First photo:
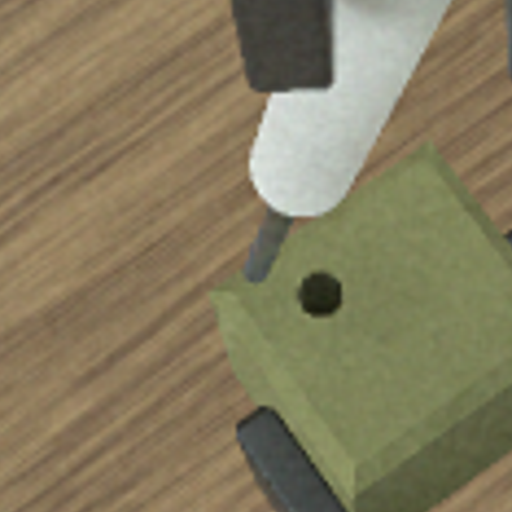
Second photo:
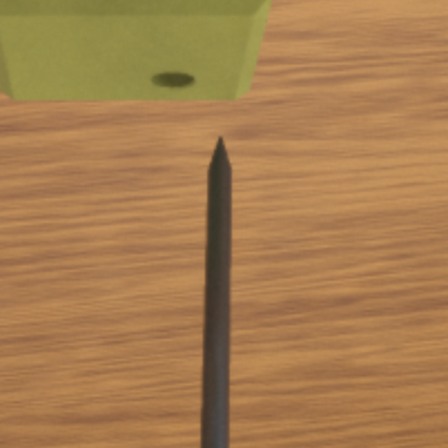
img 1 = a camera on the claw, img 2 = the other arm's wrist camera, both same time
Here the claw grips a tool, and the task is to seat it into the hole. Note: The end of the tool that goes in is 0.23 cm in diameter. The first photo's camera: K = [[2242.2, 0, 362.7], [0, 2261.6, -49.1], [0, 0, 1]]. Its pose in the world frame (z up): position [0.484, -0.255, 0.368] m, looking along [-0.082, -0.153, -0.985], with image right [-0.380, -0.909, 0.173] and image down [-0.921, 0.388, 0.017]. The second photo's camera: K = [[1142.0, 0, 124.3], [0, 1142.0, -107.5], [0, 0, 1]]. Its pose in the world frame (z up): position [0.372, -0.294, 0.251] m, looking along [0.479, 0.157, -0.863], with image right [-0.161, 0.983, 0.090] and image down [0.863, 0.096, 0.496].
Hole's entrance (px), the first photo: (320, 293)
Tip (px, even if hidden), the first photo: (252, 278)
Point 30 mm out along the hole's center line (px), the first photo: (301, 180)
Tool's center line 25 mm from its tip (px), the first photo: (279, 216)
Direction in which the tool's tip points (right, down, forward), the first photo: [-0.13, 0.33, 0.93]
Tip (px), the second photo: (220, 137)
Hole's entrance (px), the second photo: (171, 81)
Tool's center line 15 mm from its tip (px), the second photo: (217, 288)
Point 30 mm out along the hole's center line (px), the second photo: (179, 425)
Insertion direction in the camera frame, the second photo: [0.00, -0.85, 0.52]
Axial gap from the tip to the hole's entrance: 4.3 mm
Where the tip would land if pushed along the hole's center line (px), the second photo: (218, 95)
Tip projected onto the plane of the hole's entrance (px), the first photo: (256, 292)

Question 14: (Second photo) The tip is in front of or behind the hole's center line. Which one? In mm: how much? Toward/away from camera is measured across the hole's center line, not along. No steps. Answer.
3.8 mm behind

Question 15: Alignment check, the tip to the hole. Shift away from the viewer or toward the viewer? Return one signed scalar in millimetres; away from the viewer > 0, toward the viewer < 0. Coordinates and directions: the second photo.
-3.8

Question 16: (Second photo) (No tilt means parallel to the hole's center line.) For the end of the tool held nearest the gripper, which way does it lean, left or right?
left

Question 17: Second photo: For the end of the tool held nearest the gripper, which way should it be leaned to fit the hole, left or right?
right

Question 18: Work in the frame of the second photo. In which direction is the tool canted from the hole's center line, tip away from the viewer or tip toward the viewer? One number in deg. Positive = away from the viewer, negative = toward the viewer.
10.9

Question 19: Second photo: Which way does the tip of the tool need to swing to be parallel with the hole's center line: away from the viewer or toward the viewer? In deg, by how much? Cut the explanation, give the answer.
10.9 deg toward
